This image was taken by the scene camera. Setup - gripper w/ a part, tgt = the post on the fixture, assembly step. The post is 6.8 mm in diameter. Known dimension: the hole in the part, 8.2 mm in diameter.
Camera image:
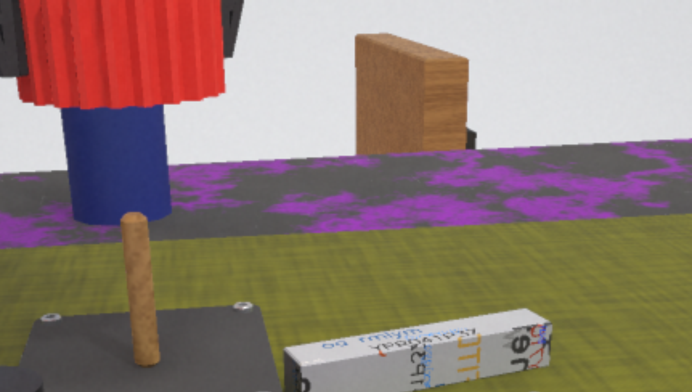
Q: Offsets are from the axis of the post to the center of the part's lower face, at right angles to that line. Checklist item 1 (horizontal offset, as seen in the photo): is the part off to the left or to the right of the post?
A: Right
